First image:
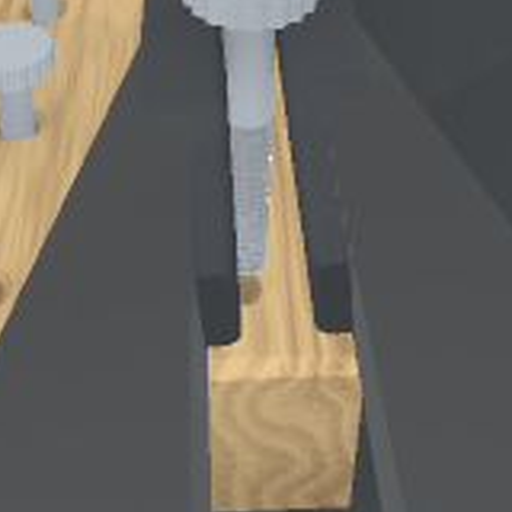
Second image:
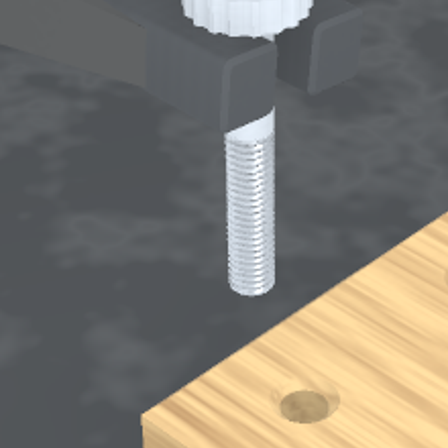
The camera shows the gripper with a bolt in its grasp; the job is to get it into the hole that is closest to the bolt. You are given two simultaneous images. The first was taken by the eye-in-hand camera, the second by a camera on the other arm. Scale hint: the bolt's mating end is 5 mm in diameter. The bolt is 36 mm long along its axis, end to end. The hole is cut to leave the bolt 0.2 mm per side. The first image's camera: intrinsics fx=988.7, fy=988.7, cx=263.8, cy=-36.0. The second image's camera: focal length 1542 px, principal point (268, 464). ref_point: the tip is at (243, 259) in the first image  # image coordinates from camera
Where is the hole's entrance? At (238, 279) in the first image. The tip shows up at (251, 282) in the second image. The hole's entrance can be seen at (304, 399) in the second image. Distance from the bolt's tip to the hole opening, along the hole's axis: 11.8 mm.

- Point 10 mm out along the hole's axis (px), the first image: (240, 216)
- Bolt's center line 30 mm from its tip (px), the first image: (249, 17)
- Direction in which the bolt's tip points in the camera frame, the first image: [-0.03, 0.87, 0.50]
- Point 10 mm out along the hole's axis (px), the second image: (305, 329)
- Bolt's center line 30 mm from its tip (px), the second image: (247, 28)
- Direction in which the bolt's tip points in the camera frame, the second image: [0.01, 0.71, 0.71]
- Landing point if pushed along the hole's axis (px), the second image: (253, 365)
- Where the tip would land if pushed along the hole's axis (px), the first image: (241, 336)
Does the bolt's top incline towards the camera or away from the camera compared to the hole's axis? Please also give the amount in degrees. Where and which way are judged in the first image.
0°
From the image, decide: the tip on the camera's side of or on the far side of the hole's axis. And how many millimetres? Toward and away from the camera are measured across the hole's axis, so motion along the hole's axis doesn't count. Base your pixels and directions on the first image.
Camera's side, 8.0 mm
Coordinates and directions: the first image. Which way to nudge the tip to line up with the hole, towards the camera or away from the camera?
Away
